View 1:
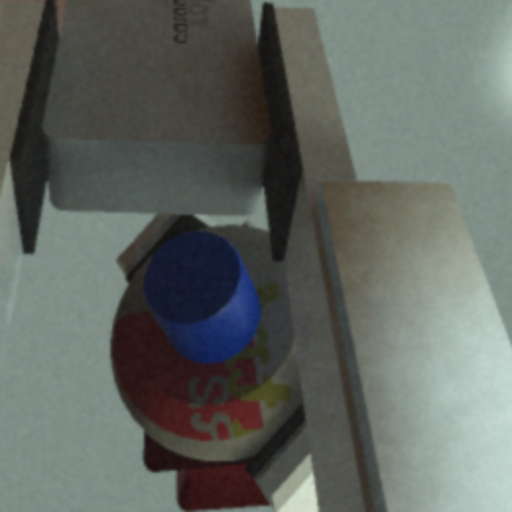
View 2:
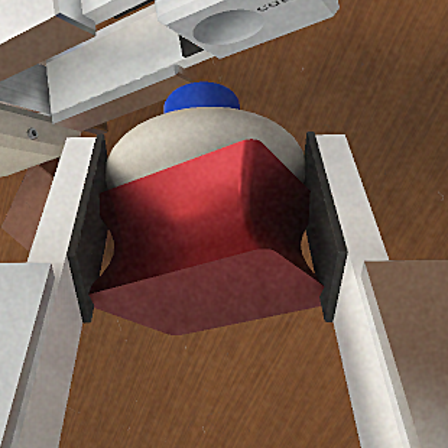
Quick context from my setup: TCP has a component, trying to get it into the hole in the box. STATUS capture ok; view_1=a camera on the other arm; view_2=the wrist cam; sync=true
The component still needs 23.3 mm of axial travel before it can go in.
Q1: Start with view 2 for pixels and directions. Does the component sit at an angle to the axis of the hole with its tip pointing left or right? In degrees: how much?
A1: 4° right
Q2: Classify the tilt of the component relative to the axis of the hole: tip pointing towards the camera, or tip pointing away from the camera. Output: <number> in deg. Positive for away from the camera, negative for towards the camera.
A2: 19
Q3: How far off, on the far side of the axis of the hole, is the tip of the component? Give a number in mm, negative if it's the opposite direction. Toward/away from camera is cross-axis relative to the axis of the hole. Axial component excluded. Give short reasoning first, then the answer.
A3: View 2: tip at (201, 104), hole at (228, 28)
View 1: tip at (191, 275), hole at (160, 160)
Let g be the gap along the axis, d the offset away from view 2's camera, and s the offset to the right in view 2
s ≈ -11.7 mm
In view 2 it looks 19.7 mm out along the axis: 0.9 g + 0.44 d + 0.02 s = 19.7
In view 1 it looks 7.0 mm across the axis (right is positive): -0.91 d - 0.42 s = 7.0
Solving: g = 23.3 mm, d = -2.3 mm
=> -2.3
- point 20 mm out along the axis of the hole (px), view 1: (158, 225)
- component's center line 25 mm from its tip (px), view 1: (222, 333)
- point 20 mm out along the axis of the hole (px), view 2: (240, 89)
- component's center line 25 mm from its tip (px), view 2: (205, 180)
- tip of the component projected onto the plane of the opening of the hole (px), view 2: (189, 32)
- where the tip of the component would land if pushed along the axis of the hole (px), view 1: (196, 200)
